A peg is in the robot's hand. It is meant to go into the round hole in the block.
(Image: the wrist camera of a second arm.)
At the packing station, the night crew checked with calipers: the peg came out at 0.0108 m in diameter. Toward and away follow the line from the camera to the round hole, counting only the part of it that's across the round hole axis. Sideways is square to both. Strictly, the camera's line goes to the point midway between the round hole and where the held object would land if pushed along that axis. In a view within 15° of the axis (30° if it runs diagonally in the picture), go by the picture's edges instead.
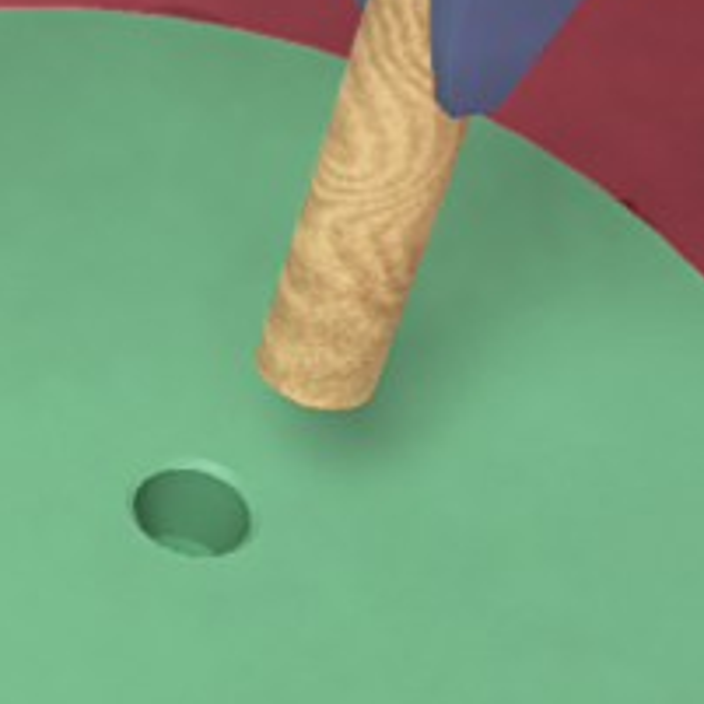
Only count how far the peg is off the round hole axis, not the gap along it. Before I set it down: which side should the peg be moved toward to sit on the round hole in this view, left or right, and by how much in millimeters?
Left, 7.7 millimeters
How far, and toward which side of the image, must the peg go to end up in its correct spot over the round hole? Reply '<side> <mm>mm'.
left 7.7mm
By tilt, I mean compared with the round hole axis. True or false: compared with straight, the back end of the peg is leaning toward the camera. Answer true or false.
false
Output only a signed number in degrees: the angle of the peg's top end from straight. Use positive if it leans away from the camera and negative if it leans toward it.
7
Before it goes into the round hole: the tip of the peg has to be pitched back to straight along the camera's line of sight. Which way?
Away from the lens
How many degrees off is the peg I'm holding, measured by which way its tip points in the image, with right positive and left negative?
-4°
